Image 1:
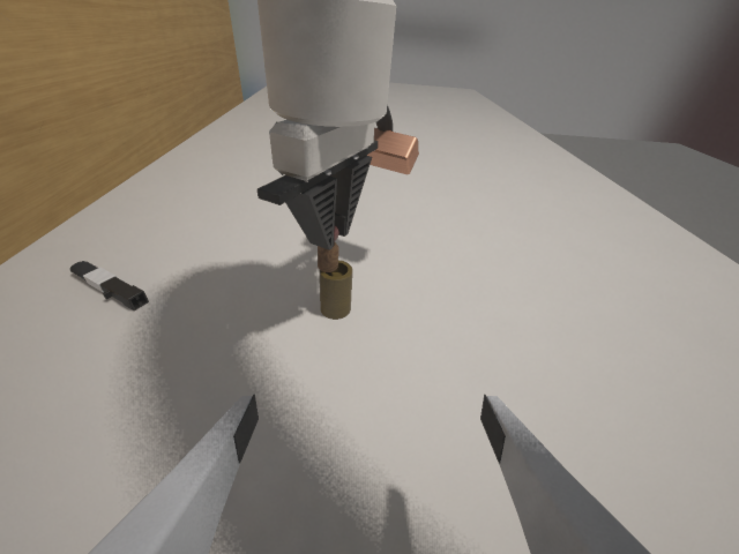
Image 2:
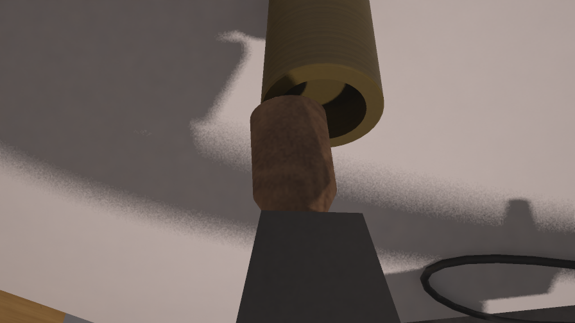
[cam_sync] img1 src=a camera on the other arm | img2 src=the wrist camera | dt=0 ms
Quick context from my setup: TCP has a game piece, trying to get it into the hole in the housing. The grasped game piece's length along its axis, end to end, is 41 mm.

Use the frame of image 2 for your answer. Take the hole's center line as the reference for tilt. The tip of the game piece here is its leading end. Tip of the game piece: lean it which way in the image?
Right
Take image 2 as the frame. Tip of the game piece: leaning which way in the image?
Left
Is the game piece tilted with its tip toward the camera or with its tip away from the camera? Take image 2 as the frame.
It's tilted 6° with its tip toward the camera.
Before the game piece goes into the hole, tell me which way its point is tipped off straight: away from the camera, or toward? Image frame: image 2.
Toward
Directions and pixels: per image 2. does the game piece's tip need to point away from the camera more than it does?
yes
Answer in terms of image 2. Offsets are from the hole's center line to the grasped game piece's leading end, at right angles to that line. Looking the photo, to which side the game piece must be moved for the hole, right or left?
Right
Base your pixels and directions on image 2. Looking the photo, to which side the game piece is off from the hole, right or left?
Left
